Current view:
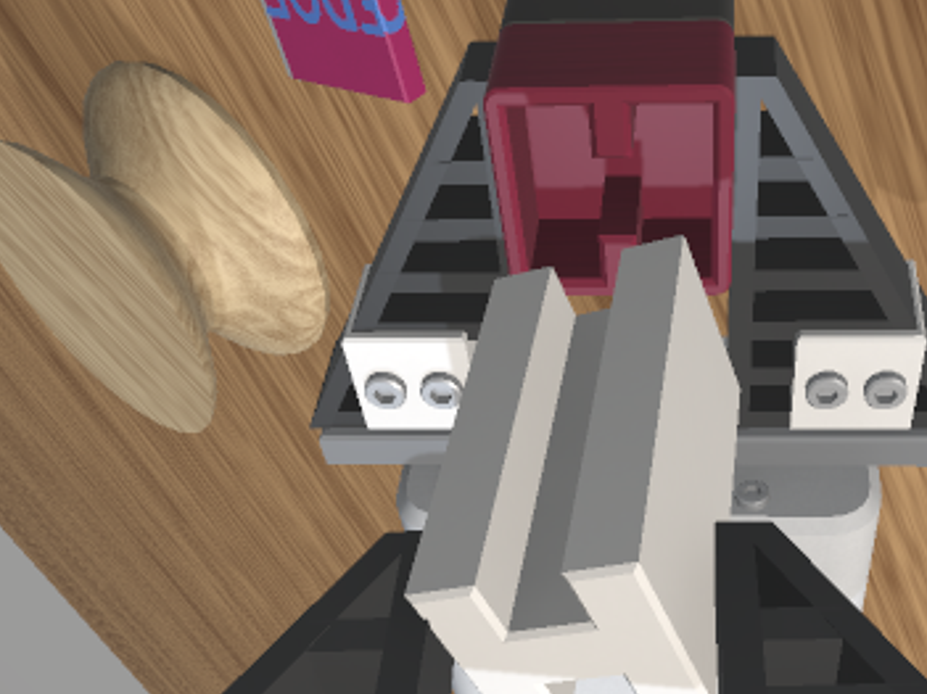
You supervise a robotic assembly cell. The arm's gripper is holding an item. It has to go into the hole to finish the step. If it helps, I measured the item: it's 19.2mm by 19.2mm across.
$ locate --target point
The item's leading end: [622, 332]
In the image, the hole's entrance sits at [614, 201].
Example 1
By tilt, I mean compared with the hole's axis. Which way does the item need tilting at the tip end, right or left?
Left
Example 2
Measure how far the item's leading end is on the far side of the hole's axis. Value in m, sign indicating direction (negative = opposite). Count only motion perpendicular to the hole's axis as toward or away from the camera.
-0.001
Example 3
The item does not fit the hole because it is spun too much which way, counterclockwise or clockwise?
counterclockwise
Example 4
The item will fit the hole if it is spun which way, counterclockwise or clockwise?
clockwise
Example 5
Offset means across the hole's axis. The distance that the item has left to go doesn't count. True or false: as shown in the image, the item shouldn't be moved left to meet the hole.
False
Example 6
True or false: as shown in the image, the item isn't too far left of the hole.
True
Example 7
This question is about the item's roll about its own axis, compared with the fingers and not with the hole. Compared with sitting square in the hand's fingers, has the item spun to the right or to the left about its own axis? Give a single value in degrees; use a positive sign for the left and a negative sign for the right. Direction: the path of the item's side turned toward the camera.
17.0
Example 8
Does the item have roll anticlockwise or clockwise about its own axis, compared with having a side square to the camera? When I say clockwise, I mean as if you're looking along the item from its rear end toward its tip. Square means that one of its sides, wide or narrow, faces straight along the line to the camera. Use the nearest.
Anticlockwise
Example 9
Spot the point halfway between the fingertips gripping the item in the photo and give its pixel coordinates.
[582, 560]
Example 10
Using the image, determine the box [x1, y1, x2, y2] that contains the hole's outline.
[507, 108, 712, 282]
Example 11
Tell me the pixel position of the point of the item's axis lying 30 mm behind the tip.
[581, 562]
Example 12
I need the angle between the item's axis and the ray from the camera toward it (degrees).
40.1 deg
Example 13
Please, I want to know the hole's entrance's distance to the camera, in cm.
14.1 cm
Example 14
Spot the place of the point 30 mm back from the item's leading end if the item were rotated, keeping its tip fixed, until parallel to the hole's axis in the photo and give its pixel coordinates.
[602, 563]
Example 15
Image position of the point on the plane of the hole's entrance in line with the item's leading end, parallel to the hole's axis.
[633, 198]
